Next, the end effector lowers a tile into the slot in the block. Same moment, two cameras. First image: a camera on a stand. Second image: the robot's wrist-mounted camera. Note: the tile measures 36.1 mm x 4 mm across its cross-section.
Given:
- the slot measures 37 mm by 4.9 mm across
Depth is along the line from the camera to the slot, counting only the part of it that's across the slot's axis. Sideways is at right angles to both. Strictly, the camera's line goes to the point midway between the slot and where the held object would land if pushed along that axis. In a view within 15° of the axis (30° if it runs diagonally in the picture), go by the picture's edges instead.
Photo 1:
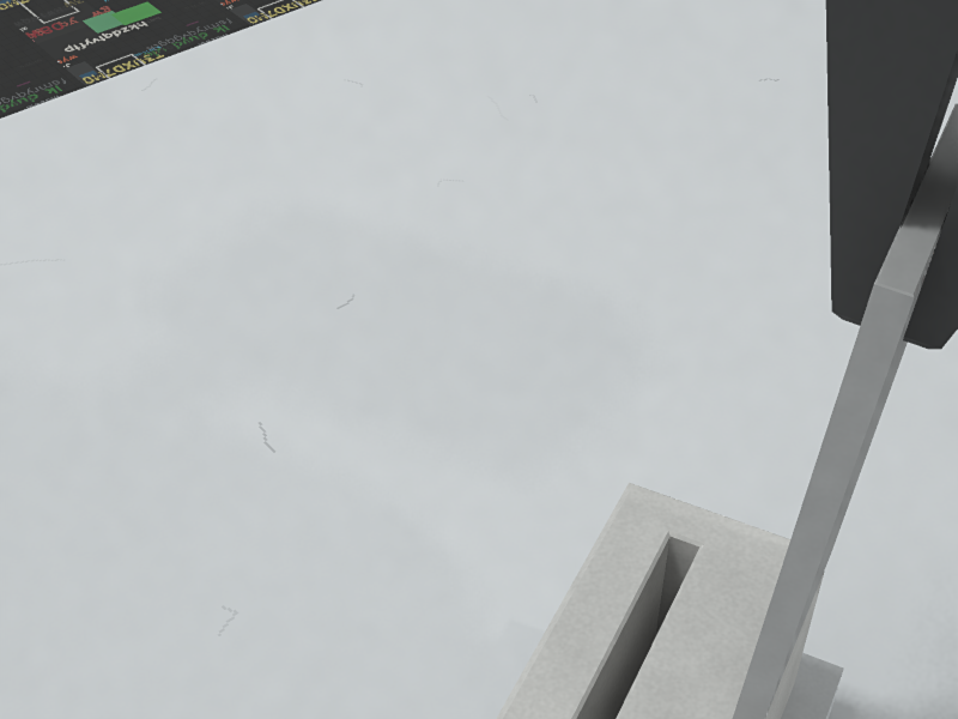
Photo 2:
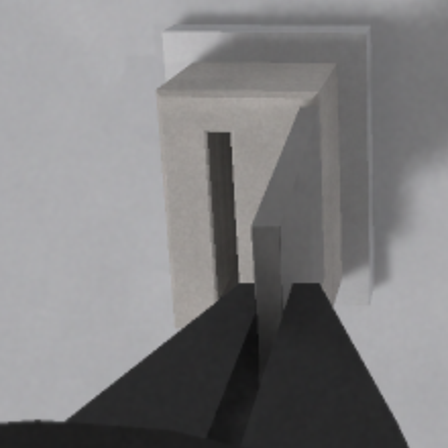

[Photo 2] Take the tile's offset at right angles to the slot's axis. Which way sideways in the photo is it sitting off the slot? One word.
right
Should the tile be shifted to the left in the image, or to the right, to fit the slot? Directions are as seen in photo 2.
It should be shifted to the left.
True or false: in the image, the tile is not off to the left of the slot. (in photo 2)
True
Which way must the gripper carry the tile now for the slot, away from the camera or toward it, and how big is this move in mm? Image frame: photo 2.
Away from the camera, 15.3 mm.
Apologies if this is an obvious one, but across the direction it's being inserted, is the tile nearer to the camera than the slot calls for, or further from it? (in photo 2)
nearer
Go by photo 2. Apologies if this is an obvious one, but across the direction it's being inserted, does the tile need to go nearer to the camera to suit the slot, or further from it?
further
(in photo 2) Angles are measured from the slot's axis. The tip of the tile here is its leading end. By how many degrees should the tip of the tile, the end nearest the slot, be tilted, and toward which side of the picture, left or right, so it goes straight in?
3° to the right
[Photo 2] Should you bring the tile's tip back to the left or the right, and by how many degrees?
The right, 3°
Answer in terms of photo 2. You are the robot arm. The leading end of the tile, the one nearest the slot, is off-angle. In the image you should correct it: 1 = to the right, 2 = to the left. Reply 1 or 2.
1
